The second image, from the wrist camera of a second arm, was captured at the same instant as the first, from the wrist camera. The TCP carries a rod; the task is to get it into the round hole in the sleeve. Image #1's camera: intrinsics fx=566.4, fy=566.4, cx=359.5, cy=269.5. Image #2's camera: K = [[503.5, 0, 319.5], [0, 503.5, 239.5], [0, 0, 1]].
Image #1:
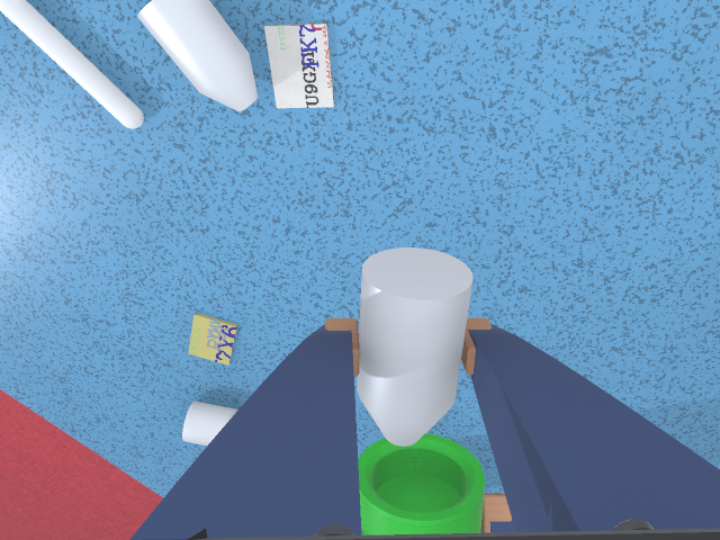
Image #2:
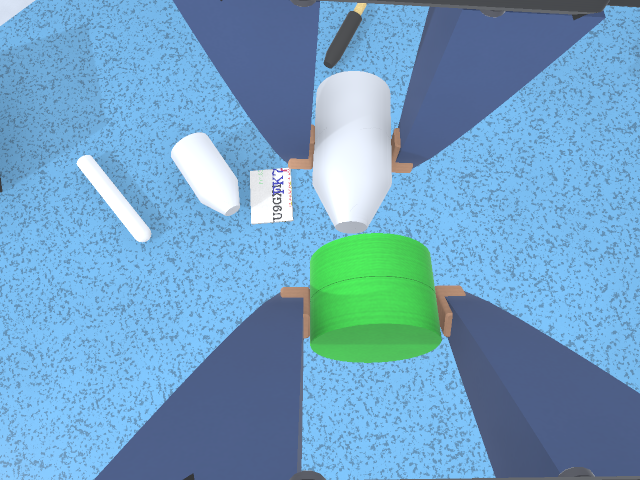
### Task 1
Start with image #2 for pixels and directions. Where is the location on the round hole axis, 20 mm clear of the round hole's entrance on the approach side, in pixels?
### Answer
(365,203)
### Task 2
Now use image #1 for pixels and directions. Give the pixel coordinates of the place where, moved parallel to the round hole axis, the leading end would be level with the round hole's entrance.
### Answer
(401,470)
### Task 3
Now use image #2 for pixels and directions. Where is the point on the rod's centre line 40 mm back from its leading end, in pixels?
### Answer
(352,113)
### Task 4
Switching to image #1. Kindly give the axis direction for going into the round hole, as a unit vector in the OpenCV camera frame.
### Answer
[0.01, 0.94, 0.34]
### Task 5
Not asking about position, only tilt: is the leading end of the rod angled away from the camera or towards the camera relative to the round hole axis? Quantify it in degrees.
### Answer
Away, 7°
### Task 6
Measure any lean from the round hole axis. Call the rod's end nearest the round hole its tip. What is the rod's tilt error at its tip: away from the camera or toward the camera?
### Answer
The tip is off by 7° away from the camera.
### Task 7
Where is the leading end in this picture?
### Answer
(401,432)
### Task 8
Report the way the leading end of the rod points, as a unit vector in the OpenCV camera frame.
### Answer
[-0.04, 0.88, 0.47]
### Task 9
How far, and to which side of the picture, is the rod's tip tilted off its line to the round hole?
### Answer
3° to the left
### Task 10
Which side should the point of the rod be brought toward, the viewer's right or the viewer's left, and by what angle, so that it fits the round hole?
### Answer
The viewer's right, 3°
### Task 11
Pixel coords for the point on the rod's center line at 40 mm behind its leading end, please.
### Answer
(414,299)
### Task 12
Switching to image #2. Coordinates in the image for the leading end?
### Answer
(351,227)
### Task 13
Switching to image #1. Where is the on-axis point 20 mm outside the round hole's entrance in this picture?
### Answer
(421,407)
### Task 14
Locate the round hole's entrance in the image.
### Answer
(419,471)
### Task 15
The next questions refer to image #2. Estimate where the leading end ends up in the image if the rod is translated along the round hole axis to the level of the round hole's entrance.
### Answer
(353,263)
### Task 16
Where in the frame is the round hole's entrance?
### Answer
(369,262)
